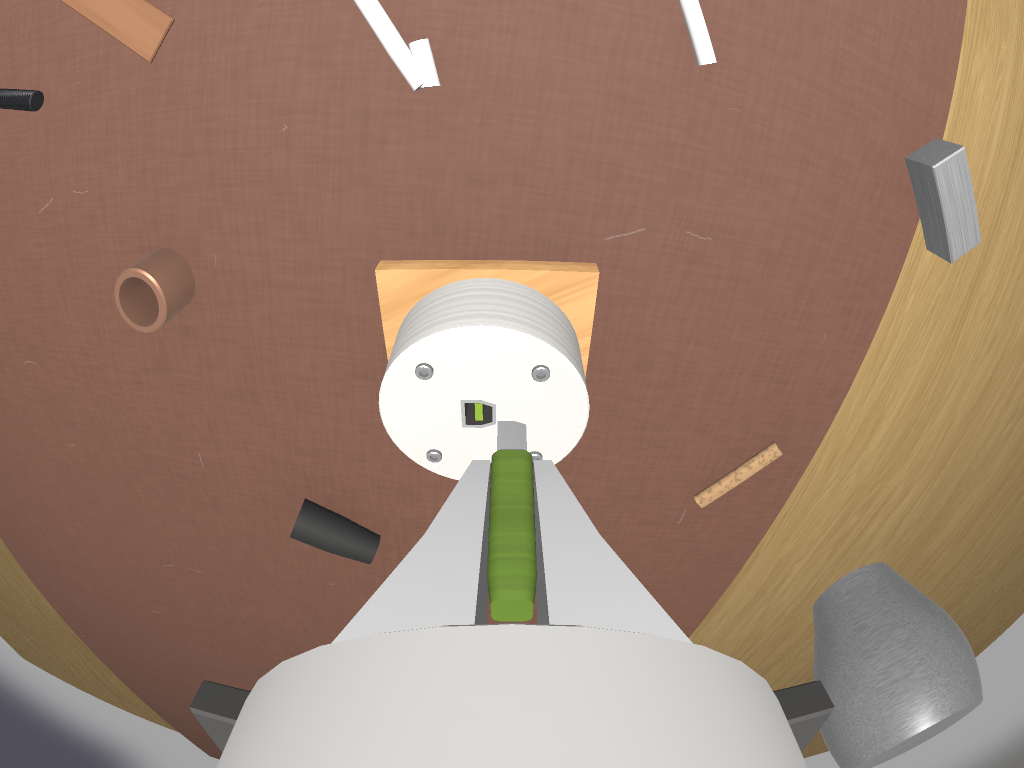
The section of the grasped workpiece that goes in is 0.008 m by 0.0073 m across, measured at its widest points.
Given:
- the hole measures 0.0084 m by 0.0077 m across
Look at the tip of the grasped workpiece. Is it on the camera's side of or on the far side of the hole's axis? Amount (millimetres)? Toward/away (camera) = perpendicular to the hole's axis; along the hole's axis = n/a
Camera's side, 5 mm
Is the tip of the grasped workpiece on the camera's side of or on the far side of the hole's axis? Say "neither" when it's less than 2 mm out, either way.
Camera's side
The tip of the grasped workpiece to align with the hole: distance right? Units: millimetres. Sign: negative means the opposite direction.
-9
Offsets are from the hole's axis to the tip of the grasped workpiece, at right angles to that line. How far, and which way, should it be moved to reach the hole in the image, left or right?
9 mm left
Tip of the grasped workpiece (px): [512, 431]
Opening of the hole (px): [478, 414]
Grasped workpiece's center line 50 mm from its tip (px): [511, 607]
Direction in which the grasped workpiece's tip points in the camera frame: [0.00, -0.63, 0.78]
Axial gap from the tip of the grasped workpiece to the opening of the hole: 11 mm
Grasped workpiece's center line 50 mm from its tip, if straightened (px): [512, 608]
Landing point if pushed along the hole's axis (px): [512, 403]
